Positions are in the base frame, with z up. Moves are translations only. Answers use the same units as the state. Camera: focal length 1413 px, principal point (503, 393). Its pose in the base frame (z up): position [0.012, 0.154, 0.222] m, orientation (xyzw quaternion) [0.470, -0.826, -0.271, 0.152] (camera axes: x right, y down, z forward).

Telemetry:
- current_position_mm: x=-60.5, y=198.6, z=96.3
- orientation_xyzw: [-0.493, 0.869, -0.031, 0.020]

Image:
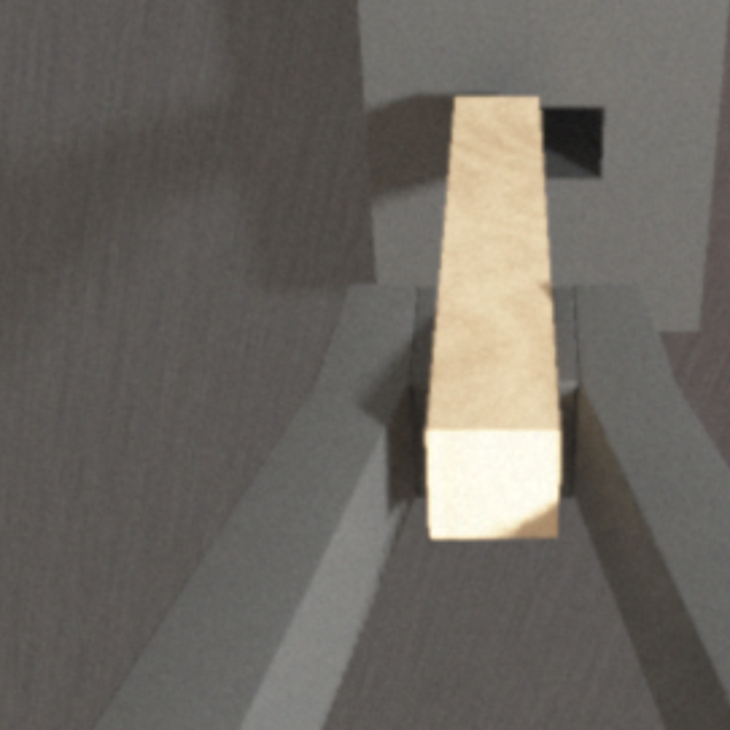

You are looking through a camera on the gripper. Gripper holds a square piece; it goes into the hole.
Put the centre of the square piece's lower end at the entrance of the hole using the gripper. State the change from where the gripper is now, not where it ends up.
x=-9.0, y=-6.0, z=-7.4
